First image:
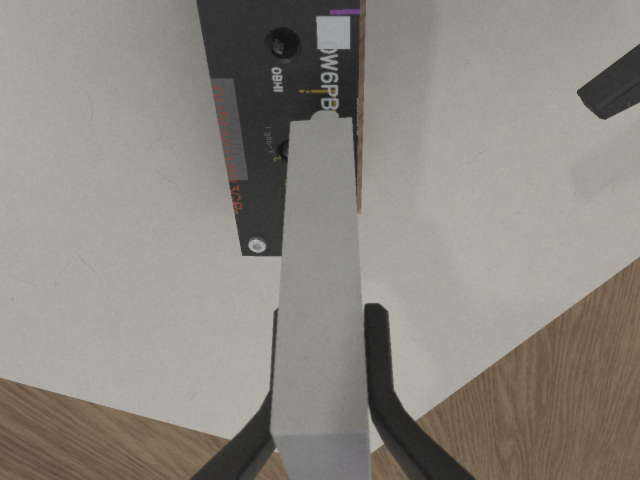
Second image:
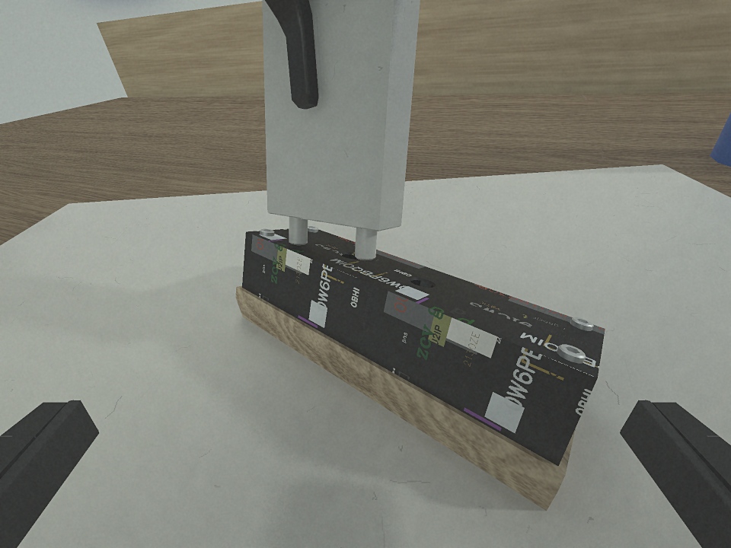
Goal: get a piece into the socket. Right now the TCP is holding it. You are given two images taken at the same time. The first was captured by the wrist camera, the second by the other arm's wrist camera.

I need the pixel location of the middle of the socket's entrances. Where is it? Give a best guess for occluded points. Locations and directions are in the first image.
(287,103)
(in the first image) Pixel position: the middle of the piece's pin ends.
(328,165)
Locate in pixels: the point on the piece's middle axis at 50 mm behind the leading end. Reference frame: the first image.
(330,334)
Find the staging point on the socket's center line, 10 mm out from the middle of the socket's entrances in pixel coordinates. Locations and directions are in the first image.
(283,124)
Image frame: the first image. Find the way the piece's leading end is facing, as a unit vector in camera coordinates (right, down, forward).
[0.00, -0.75, 0.66]
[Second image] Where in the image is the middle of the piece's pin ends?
(329,250)
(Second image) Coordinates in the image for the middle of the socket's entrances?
(384,268)
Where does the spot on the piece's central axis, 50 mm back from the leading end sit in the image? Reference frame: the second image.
(333,84)
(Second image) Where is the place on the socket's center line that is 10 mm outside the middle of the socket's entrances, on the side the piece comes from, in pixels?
(390,239)
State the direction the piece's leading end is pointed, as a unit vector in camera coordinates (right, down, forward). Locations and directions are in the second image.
[-0.05, 0.96, 0.28]
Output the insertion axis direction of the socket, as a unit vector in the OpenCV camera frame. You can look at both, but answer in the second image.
[-0.17, 0.94, 0.30]
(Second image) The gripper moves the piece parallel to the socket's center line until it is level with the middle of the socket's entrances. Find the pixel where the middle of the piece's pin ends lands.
(328,257)
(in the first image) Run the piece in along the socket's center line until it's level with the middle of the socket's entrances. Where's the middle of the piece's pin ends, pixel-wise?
(329,160)
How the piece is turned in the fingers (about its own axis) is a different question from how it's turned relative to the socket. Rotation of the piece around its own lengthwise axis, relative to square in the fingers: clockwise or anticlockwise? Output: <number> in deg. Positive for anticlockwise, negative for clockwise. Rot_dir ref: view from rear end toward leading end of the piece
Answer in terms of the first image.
5
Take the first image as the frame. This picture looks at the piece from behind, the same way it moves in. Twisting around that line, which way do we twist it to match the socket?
Clockwise.
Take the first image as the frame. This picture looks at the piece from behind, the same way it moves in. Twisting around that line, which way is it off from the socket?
Counterclockwise.
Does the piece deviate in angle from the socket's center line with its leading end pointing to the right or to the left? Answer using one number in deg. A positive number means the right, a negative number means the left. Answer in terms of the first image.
-4
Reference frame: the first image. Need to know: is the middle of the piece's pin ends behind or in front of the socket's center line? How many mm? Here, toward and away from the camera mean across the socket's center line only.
behind, 14.7 mm
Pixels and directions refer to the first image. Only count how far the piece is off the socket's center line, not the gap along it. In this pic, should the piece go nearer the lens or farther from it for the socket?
Nearer
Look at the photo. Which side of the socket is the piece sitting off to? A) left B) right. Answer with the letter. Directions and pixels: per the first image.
B
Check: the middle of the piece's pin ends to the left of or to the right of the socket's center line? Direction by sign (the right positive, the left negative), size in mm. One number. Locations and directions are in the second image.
-19.0
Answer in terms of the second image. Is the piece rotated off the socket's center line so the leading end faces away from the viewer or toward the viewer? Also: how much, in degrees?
toward, 1 degree
